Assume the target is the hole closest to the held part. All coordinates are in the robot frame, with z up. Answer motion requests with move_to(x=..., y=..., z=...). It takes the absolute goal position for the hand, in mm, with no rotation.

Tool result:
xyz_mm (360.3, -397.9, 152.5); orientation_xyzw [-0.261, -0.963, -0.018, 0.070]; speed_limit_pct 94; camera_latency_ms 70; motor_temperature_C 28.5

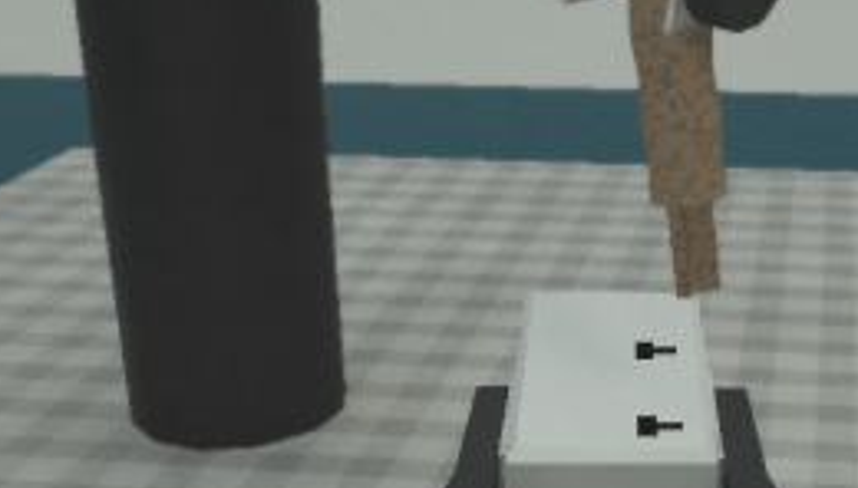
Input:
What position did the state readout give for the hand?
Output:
(360.3, -397.9, 152.5)
